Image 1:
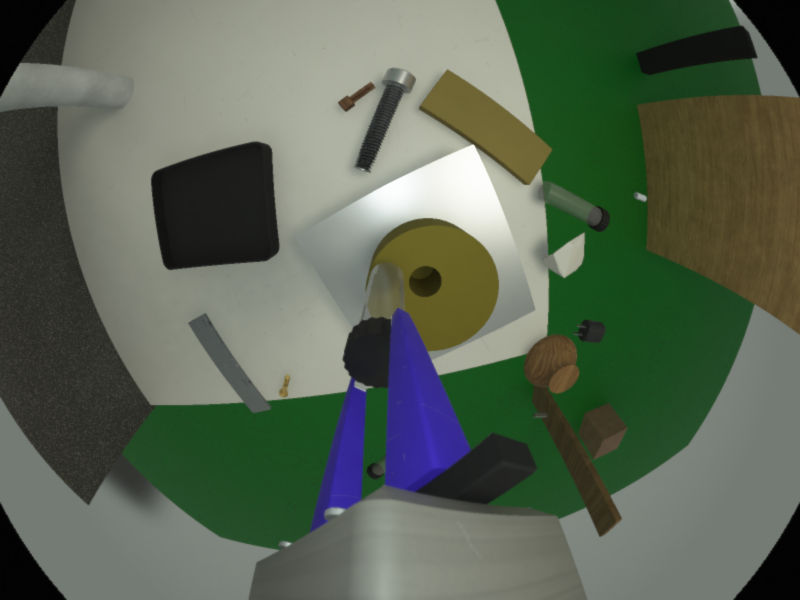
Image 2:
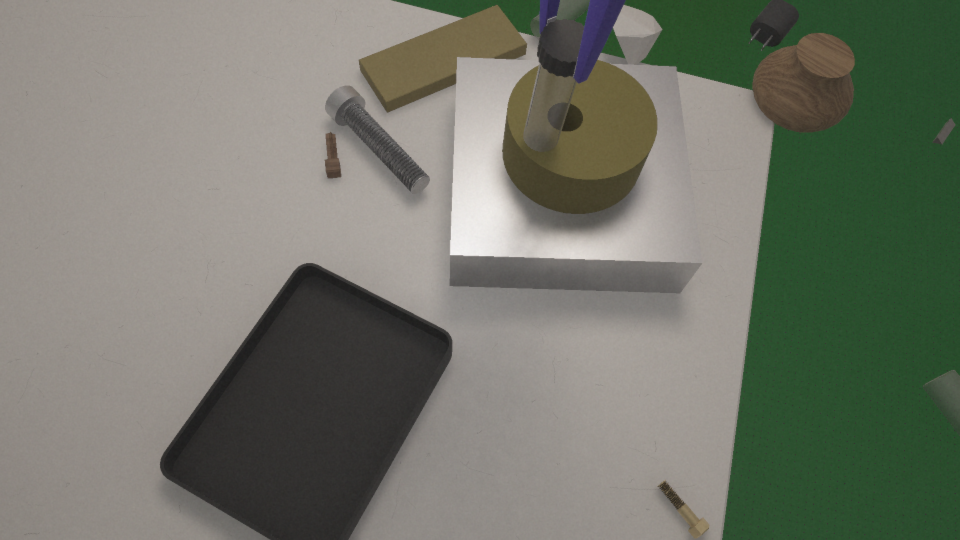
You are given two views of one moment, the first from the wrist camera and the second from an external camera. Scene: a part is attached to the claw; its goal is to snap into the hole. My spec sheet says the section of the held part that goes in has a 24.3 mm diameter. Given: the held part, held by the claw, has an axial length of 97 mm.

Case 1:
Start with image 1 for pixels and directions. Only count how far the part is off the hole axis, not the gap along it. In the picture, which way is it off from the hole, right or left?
left
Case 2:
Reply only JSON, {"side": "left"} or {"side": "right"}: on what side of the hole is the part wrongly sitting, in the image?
{"side": "left"}
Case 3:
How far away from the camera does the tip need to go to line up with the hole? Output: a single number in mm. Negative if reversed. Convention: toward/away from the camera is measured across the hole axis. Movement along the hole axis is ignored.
10
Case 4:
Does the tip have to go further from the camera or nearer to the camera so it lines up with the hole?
further
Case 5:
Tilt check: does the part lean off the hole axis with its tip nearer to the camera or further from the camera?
nearer
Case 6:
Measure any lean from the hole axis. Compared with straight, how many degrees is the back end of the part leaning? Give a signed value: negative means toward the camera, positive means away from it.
+2°
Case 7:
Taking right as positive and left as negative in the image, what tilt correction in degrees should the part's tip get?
-2°
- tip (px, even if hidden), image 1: (386, 277)
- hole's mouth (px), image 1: (425, 281)
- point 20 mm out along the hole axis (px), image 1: (428, 291)
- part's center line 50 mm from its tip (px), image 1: (383, 310)
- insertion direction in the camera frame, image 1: [-0.03, -0.40, 0.92]
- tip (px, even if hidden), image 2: (540, 137)
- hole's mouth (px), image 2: (565, 116)
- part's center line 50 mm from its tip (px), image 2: (553, 92)
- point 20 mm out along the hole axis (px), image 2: (569, 98)
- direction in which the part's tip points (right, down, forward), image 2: [-0.07, 0.39, 0.92]
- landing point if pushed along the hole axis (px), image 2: (539, 142)
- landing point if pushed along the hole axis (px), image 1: (387, 274)
